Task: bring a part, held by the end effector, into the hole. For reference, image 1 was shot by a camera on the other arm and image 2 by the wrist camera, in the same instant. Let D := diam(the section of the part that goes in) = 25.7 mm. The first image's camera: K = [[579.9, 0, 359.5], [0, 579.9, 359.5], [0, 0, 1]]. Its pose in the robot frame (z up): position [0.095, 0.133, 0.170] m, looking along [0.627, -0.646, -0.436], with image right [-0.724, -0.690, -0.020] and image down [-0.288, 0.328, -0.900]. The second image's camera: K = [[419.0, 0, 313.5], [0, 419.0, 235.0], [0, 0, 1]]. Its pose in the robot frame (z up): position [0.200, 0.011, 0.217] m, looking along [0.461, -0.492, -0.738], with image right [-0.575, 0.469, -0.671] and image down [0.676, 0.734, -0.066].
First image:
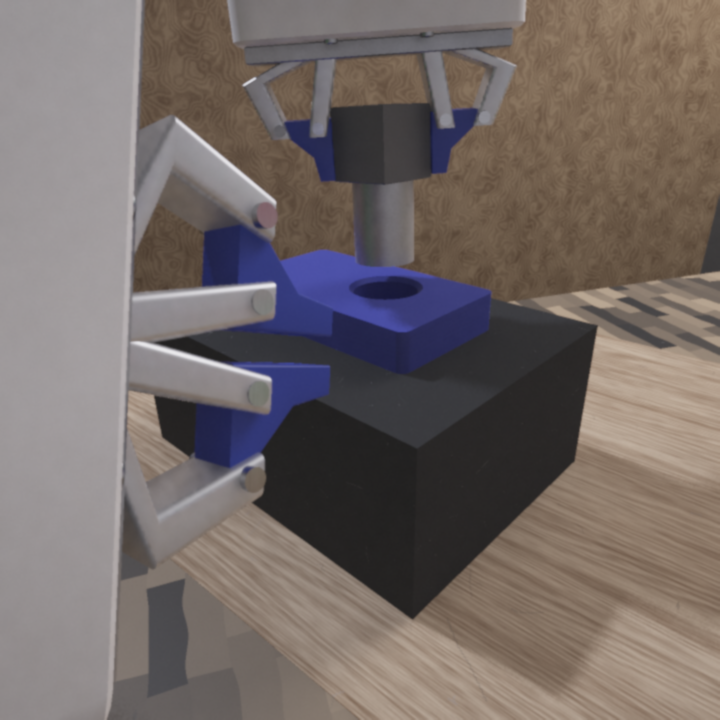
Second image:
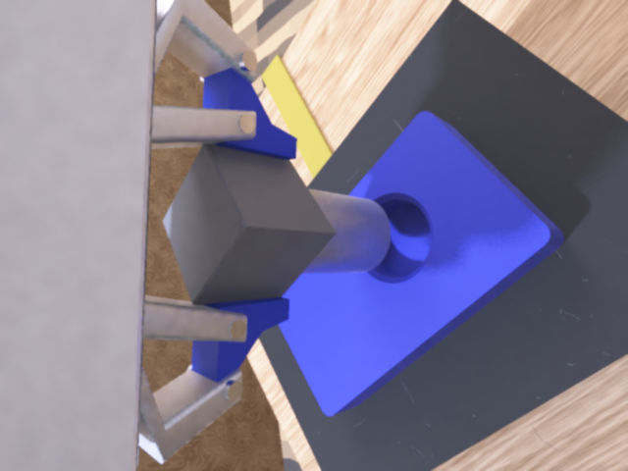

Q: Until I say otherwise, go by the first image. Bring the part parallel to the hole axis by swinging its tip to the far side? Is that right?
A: yes
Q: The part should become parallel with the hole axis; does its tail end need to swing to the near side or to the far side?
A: near side
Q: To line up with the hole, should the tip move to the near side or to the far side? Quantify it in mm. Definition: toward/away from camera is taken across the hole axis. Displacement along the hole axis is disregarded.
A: 6.2 mm to the near side
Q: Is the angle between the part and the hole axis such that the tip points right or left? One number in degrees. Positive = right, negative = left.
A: 1
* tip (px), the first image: (384, 260)
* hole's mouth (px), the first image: (385, 287)
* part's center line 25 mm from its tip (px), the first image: (383, 201)
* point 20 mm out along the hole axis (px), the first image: (385, 241)
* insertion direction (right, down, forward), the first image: [0.02, 0.90, 0.44]
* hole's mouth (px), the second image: (391, 237)
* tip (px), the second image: (360, 235)
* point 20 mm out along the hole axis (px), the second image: (357, 234)
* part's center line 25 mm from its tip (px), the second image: (307, 231)
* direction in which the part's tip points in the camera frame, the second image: [0.71, 0.05, 0.70]
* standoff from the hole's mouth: 10.2 mm
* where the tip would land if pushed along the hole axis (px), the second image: (376, 237)
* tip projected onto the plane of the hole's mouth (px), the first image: (384, 282)
